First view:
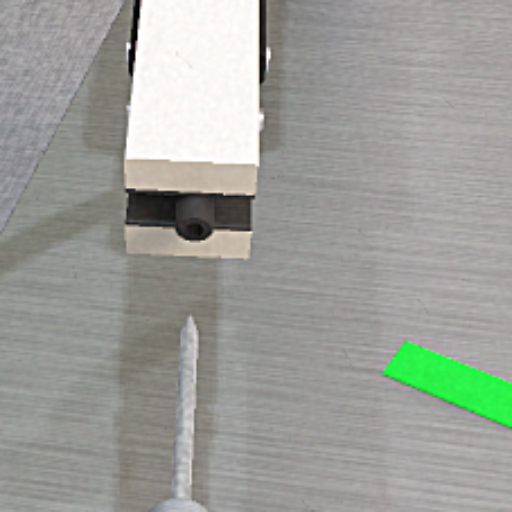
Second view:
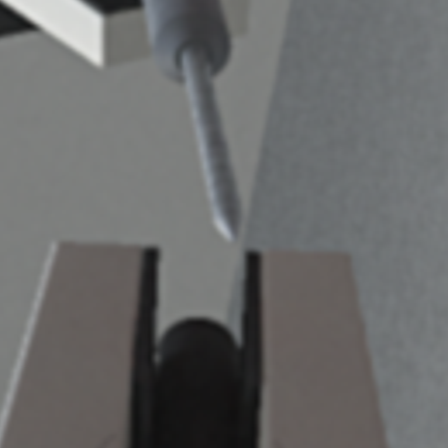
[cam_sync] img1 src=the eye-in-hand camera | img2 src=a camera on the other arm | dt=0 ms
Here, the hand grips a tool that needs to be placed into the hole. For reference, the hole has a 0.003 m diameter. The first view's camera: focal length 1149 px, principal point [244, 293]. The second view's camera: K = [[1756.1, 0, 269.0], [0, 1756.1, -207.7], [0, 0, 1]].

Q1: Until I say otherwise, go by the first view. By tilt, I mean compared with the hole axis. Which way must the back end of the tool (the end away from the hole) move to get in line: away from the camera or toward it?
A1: Away from the camera

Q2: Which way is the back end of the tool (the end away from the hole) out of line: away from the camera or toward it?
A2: Toward it

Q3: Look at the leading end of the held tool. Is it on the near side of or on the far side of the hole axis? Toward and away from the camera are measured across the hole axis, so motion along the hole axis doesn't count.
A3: Far side

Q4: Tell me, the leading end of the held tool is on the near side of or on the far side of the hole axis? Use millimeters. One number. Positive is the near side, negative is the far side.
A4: -2.5
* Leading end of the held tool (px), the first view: [190, 316]
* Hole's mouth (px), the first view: [194, 229]
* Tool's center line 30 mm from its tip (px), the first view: [181, 478]
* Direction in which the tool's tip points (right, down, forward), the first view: [0.00, -0.66, 0.75]
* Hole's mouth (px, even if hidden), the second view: [198, 349]
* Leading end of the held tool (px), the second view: [234, 240]
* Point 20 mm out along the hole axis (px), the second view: [204, 208]
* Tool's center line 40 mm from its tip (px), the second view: [188, 33]
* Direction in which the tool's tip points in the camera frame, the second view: [0.13, 0.28, -0.95]
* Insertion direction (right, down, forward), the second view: [0.01, 0.28, -0.96]
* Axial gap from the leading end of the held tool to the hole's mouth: 15.0 mm
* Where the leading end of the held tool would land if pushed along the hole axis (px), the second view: [233, 350]
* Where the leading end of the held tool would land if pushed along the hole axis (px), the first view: [193, 241]

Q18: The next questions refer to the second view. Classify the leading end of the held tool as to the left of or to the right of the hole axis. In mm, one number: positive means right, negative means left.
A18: 2.5

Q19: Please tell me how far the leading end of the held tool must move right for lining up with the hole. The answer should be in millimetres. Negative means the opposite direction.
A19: -2.5
